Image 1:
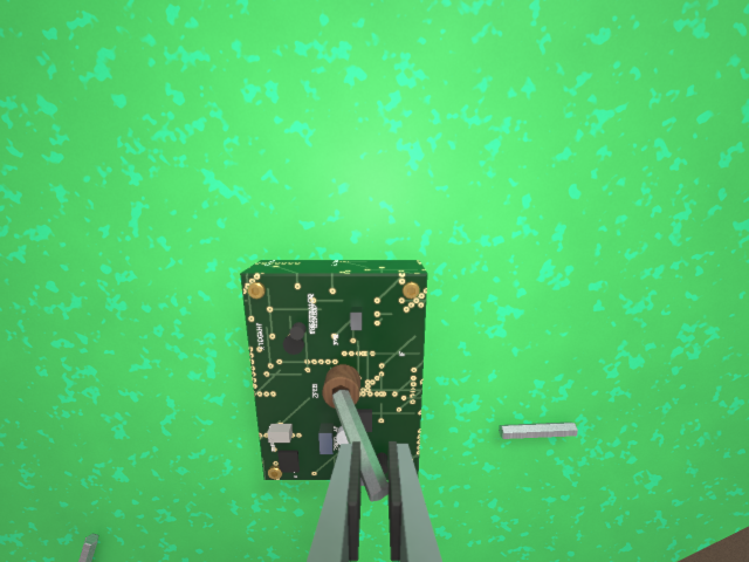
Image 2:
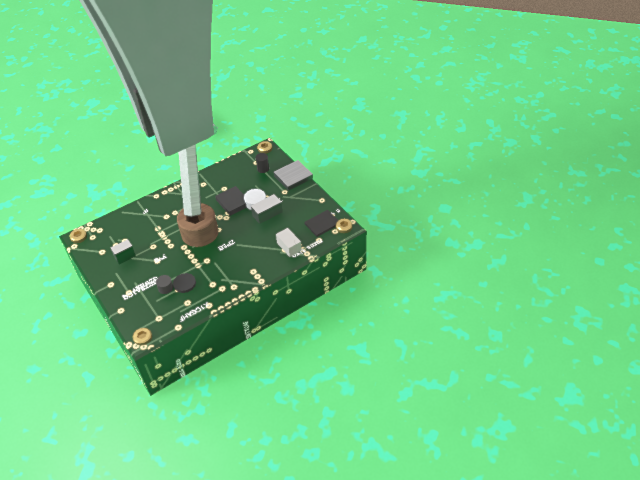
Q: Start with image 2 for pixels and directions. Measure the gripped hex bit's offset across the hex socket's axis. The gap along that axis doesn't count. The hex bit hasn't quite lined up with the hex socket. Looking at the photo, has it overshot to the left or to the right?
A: It has overshot to the left.
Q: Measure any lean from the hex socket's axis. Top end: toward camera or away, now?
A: away
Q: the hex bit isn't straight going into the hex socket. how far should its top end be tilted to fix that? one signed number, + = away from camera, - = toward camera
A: -28°
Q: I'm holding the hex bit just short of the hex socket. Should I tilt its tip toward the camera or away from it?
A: Away from the camera.
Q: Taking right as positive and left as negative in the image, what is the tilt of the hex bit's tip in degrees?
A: -9°
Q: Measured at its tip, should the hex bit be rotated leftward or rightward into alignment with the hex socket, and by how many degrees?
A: Rightward, 9°
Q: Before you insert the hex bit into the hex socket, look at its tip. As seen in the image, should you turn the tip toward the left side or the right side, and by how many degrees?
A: The right side, 9 degrees
